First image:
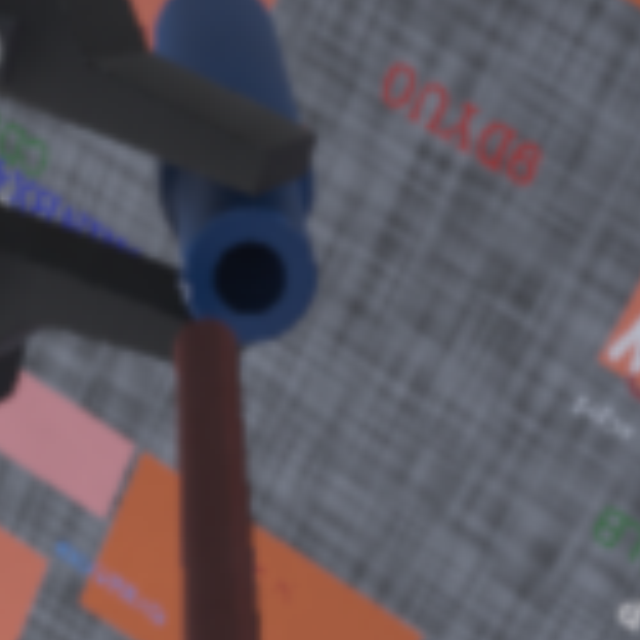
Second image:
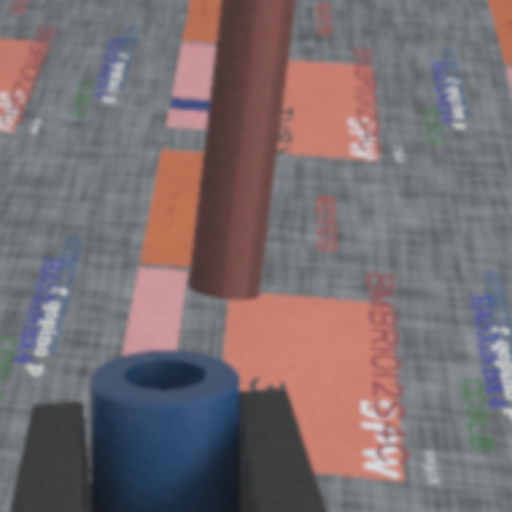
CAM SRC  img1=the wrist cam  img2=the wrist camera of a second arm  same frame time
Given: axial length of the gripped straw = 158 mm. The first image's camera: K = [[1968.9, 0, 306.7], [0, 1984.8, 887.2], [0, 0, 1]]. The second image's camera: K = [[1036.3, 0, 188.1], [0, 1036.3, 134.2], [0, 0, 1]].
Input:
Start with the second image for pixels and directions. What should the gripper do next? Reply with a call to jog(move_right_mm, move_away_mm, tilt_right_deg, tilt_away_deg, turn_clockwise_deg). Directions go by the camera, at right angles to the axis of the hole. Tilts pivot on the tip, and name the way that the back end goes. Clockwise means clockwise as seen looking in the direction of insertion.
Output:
jog(-5.9, 3.5, -7, -2, 0)
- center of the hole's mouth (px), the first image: [249, 278]
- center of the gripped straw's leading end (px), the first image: [206, 348]
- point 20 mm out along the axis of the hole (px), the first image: [259, 340]
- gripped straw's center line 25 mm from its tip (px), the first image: [213, 465]
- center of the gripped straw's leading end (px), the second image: [223, 290]
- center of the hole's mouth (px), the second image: [165, 374]
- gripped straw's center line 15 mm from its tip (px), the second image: [242, 137]
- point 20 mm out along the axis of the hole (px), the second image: [163, 180]
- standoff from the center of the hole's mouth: 9.9 mm
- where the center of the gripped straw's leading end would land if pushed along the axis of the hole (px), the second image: [223, 387]
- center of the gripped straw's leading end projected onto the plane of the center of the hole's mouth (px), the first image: [204, 318]
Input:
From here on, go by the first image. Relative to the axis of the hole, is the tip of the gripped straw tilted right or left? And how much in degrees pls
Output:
1° right
